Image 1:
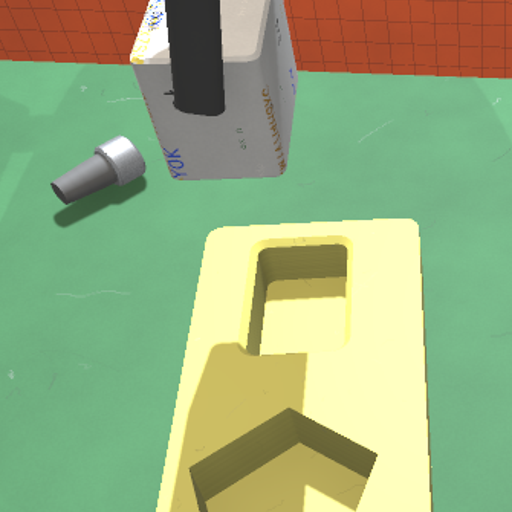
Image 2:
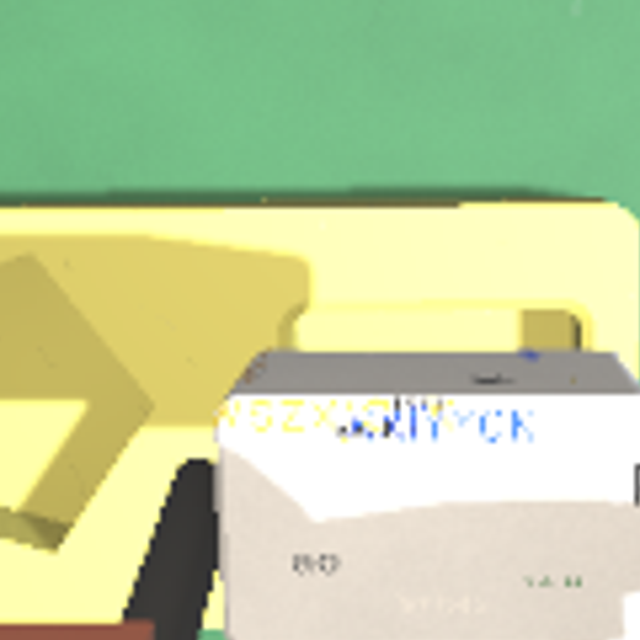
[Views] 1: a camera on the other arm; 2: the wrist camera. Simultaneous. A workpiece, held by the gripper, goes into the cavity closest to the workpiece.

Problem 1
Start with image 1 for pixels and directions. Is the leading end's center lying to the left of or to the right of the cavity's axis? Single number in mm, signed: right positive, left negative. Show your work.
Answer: Leading end at (239, 125), cavity at (298, 291)
Gap along the axis ≈ 59.6 mm
Pushed straight in, it lands at (283, 292)
Its miss has a component of 14.3 px left
Scale that way ≈ 3.36 px/mm
Offset = 14.3 / 3.36 = 4.3 mm
Answer: -4.3
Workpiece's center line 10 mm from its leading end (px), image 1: (229, 90)
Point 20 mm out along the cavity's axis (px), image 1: (286, 242)
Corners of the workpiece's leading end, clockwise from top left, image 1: (199, 79), (296, 76), (283, 176), (173, 180)
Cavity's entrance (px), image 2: (438, 401)
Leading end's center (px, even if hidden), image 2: (438, 458)
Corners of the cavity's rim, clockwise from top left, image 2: (289, 314), (583, 310), (582, 485), (296, 490)
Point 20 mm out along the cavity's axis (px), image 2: (438, 427)
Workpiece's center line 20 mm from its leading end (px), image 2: (438, 499)
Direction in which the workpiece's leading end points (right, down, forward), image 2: [-0.03, -0.24, 0.97]
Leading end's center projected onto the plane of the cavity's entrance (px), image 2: (437, 374)
